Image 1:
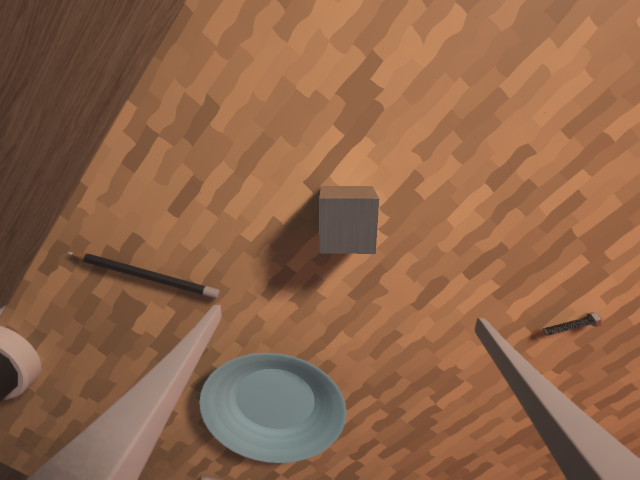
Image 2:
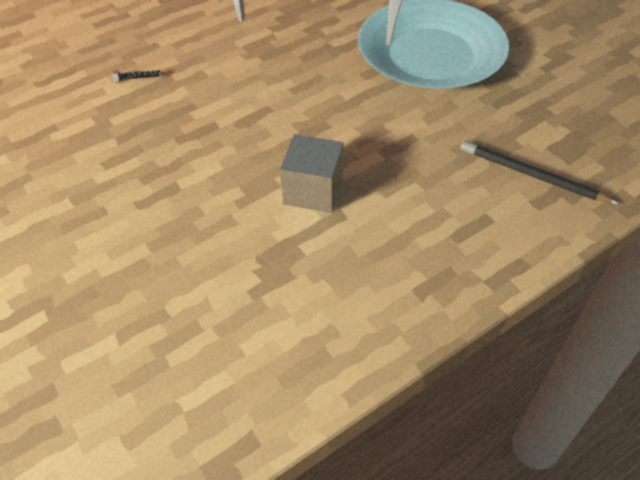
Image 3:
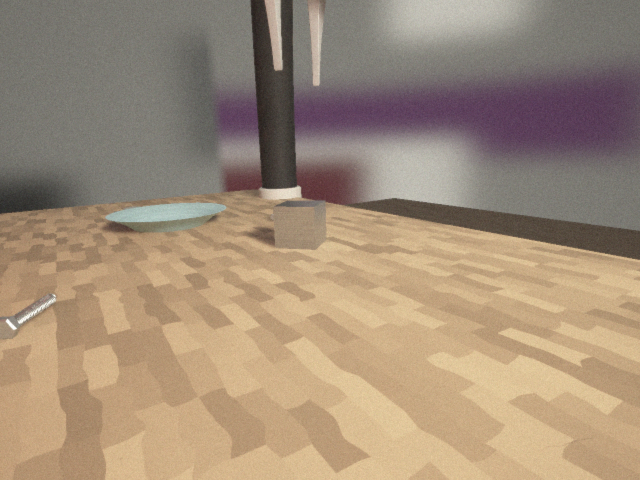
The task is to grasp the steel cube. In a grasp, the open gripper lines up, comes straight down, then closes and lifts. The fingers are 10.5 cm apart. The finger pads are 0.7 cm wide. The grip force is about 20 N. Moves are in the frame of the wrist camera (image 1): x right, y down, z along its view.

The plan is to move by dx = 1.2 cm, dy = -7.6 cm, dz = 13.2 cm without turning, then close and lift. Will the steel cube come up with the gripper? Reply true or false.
false

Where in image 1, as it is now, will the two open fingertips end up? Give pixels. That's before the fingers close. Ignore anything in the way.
(284, 183) and (414, 188)

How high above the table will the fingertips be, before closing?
2.0 cm

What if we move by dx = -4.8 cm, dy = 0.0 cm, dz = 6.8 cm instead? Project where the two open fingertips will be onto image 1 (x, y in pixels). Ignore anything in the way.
(175, 287) and (344, 296)

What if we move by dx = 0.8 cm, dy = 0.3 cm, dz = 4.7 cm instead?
(260, 298) and (450, 308)

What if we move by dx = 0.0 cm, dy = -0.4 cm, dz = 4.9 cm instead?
(246, 285) and (434, 295)
